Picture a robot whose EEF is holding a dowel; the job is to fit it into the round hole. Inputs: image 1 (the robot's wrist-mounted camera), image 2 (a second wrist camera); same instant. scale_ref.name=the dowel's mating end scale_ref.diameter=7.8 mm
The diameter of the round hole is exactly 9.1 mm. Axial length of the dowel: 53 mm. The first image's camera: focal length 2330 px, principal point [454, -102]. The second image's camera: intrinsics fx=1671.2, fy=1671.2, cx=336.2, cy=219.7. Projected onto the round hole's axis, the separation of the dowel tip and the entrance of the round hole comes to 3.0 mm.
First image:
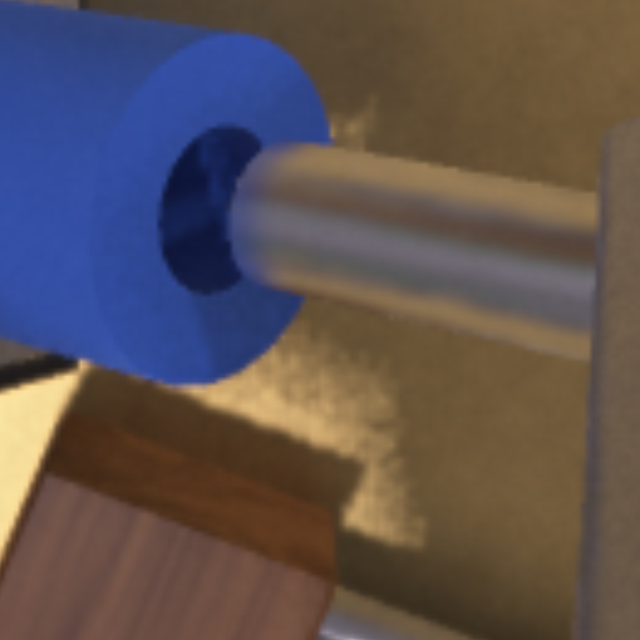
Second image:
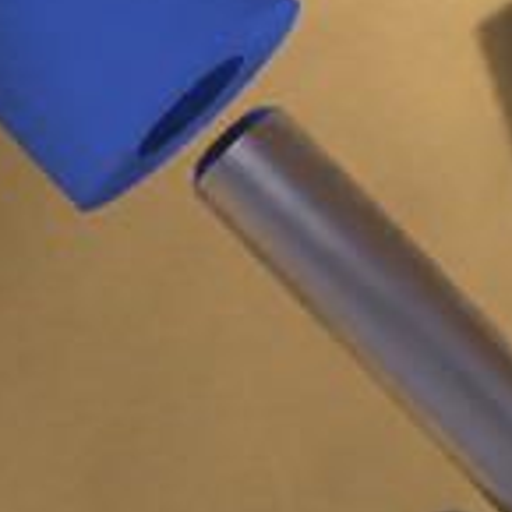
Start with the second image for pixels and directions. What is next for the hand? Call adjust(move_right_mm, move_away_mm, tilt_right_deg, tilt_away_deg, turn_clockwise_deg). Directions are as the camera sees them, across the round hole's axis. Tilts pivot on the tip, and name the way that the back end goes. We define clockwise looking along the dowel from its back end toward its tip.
adjust(-0.3, -0.5, 0, 0, 0)
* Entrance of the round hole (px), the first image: [219, 209]
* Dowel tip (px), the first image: [265, 210]
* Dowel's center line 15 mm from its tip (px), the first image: [493, 256]
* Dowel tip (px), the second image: [227, 138]
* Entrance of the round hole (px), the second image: [190, 106]
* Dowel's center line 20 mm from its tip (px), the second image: [450, 369]
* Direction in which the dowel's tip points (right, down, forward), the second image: [-0.69, -0.72, 0.07]
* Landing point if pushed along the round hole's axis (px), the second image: [194, 104]
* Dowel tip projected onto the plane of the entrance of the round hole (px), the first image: [224, 202]
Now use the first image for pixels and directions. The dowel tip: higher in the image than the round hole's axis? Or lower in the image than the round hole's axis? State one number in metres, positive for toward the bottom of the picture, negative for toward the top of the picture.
-0.0005
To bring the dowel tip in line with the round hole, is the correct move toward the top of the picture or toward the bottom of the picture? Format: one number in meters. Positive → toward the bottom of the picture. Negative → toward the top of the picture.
0.0005
